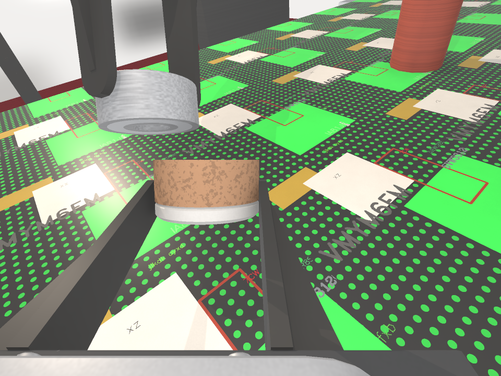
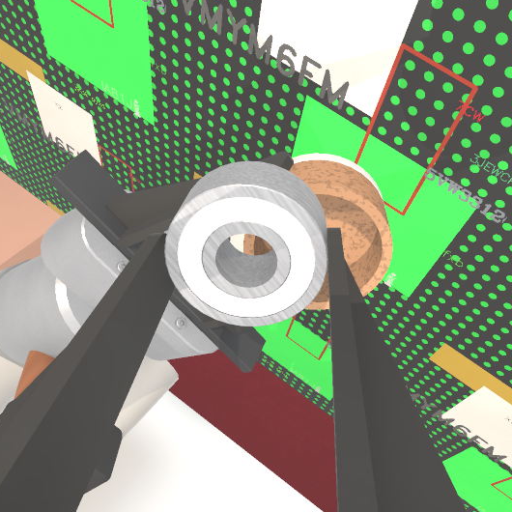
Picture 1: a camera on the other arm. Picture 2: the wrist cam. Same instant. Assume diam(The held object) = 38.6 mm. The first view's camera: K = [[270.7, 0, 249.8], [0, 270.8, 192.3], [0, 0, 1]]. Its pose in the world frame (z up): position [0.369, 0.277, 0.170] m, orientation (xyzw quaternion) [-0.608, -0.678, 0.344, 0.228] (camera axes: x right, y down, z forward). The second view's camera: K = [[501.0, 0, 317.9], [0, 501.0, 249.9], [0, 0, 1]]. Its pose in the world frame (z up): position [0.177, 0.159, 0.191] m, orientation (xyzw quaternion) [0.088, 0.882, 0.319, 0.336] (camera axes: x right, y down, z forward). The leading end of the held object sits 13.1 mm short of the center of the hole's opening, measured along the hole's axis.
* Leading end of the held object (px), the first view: [151, 127]
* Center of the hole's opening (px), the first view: [207, 159]
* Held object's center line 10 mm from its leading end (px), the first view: [149, 102]
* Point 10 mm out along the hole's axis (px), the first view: [207, 136]
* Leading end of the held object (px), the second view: [254, 231]
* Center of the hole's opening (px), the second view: [317, 251]
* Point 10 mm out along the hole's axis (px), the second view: [317, 271]
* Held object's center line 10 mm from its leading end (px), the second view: [249, 249]
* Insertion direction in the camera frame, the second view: [0.00, -0.54, 0.84]
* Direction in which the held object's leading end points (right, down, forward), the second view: [0.00, -0.47, 0.88]
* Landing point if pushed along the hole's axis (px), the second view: [259, 207]
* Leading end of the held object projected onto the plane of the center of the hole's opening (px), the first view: [153, 159]
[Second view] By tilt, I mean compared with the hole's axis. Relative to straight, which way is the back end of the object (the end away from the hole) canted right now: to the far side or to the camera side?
Camera side
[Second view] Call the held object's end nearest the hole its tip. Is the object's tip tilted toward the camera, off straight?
No.
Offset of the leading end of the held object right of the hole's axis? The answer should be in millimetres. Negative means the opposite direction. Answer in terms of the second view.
-18.5
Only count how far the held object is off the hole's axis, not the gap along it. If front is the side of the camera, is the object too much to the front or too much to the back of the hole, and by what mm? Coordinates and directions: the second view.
Too much to the front, 13.0 mm.
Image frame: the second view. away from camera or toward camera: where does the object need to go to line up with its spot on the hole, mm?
away from camera, 13.0 mm
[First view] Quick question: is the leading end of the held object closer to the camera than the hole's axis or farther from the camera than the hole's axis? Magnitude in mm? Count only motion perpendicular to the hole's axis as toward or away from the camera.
0.5 mm closer
